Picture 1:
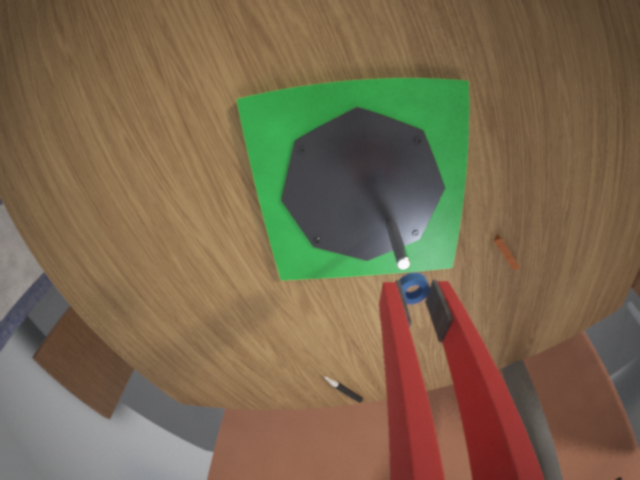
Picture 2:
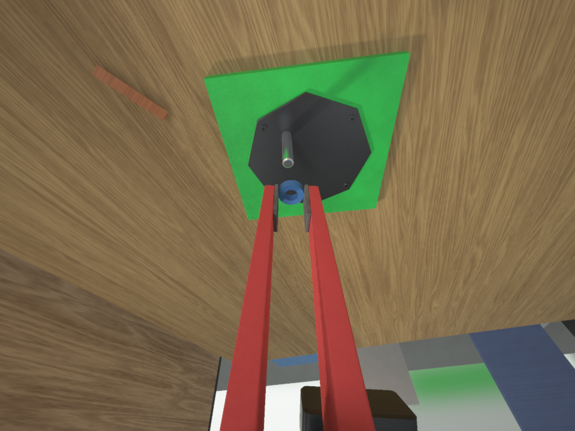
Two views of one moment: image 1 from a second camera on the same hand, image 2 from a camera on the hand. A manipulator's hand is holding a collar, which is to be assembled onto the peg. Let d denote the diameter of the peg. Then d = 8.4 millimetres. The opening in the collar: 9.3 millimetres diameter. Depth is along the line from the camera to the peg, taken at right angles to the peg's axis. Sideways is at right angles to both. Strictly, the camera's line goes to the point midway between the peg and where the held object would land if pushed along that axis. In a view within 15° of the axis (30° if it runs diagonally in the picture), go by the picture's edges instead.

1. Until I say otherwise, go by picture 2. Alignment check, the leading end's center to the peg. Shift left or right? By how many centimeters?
Left, 0.1 cm

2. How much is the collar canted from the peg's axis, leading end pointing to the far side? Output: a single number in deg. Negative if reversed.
-1

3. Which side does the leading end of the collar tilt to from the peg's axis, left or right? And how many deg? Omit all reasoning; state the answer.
Right, 2 degrees

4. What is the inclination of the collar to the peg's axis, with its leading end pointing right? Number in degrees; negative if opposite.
2

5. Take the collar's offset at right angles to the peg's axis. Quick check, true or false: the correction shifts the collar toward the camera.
True

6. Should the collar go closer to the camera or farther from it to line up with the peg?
Closer
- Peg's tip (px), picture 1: (403, 264)
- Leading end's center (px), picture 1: (411, 284)
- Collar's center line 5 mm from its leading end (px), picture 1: (413, 291)
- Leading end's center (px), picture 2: (291, 189)
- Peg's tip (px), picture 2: (288, 163)
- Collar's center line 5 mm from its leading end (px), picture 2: (291, 194)
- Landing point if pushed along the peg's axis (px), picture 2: (289, 170)
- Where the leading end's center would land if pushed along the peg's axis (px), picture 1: (402, 257)

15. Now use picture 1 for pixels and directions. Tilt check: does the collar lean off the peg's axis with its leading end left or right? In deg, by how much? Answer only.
Left, 2 degrees

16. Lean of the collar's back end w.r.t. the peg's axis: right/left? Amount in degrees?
Right, 2 degrees
